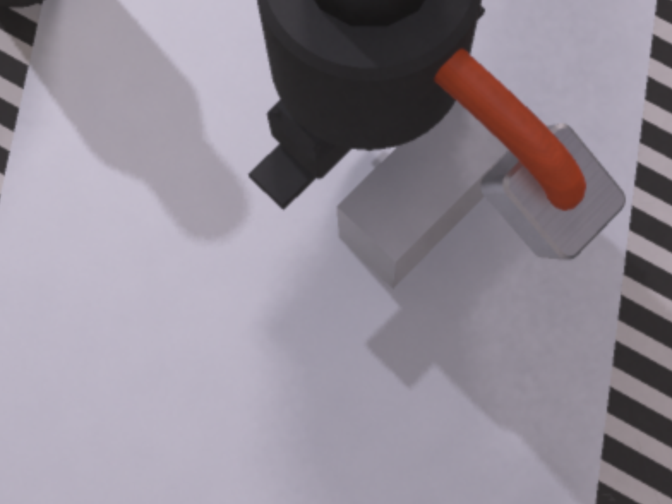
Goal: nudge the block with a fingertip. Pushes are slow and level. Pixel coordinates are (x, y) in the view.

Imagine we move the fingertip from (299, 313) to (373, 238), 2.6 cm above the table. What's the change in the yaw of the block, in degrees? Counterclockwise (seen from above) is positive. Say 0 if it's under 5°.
0
